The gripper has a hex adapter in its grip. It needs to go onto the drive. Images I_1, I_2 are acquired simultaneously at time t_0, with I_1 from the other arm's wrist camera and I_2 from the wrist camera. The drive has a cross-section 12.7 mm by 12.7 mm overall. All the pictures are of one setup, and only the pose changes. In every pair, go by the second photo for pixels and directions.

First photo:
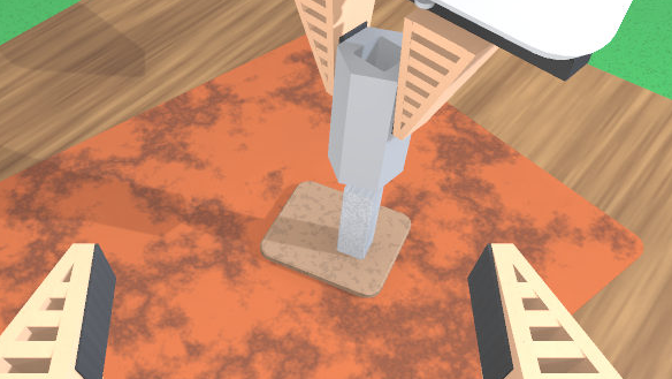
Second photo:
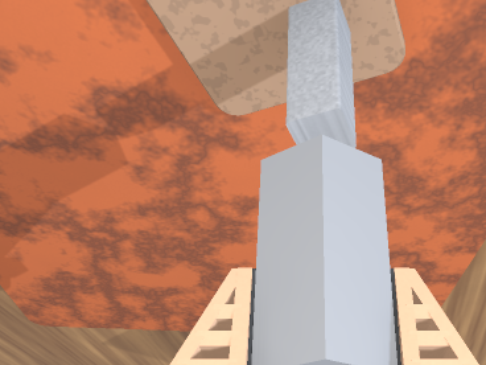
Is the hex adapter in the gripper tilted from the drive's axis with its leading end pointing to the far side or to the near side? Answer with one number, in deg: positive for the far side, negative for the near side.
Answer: 0
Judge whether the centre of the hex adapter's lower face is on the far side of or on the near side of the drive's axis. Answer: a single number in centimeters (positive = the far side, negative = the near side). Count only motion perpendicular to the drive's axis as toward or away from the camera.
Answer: 0.16
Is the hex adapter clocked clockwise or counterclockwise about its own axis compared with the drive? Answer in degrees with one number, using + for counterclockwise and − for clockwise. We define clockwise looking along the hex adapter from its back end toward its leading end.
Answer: -20
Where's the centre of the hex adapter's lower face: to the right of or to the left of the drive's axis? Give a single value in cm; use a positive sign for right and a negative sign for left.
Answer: -0.04
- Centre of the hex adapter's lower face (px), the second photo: [320, 181]
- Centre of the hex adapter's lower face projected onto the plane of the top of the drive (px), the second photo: [320, 140]

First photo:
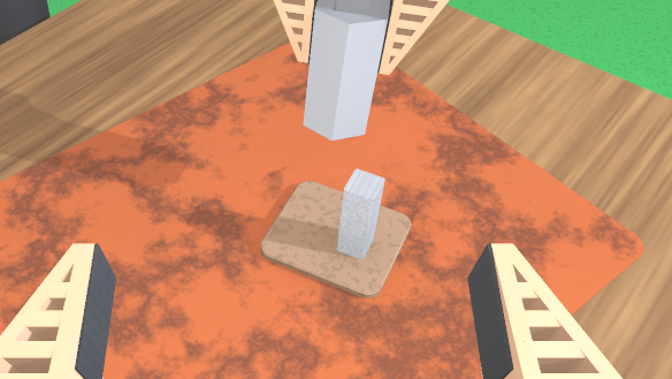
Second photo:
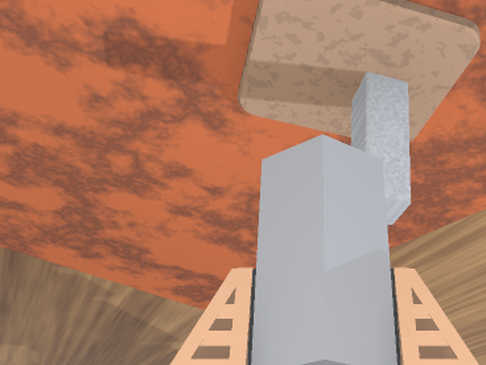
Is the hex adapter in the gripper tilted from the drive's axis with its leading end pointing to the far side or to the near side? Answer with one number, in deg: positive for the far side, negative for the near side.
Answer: 6
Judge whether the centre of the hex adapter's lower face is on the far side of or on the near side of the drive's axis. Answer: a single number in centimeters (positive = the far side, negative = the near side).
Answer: -2.55
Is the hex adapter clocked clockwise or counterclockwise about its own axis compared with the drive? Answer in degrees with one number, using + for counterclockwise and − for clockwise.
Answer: 16
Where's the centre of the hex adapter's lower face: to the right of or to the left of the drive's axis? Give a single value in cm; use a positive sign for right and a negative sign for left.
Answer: -1.37
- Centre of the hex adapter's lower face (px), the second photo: [321, 181]
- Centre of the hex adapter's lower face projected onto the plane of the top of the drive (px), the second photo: [323, 148]

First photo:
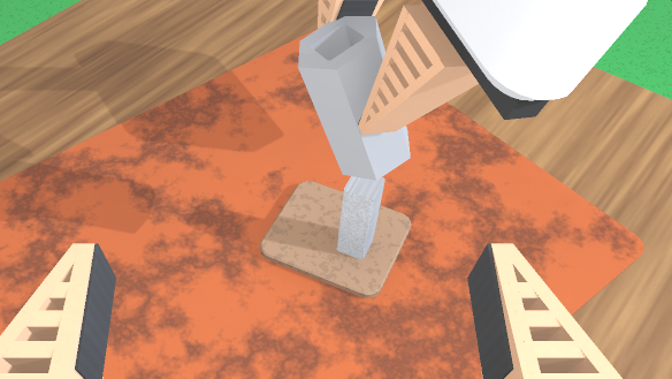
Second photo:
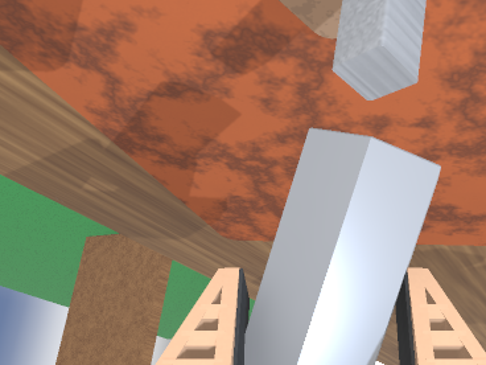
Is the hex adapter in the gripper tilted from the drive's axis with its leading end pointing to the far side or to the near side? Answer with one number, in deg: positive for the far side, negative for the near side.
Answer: -19
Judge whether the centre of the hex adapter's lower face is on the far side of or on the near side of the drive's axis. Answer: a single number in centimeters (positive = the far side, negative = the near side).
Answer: -0.09
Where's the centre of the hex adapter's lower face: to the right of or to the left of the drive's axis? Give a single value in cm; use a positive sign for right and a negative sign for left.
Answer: 0.23
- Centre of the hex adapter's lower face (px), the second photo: [376, 154]
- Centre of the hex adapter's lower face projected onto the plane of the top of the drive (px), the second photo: [386, 73]

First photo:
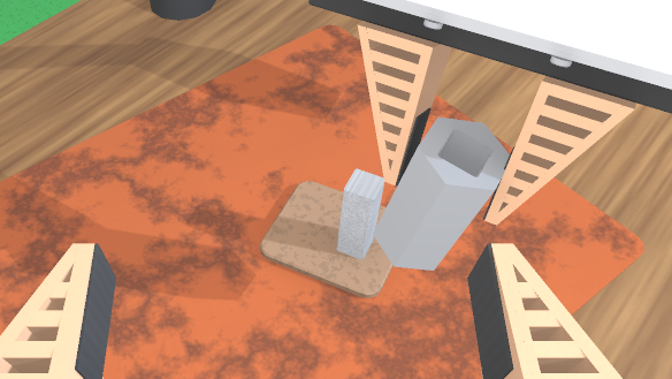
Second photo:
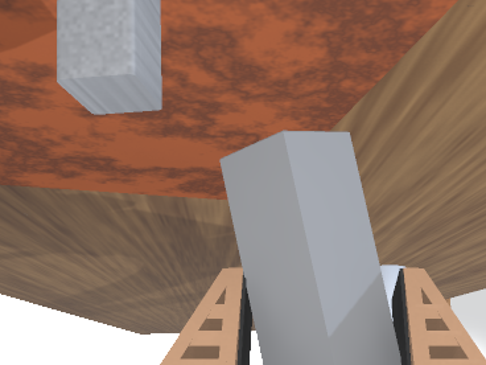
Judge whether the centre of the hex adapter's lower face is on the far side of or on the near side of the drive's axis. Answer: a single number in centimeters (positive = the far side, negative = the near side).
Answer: 1.40
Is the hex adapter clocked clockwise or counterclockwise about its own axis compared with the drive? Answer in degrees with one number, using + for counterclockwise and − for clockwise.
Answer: -5
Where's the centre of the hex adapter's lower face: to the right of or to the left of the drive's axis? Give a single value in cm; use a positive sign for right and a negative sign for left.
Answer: 3.05
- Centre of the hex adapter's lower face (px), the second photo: [285, 157]
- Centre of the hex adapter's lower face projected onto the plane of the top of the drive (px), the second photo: [285, 135]
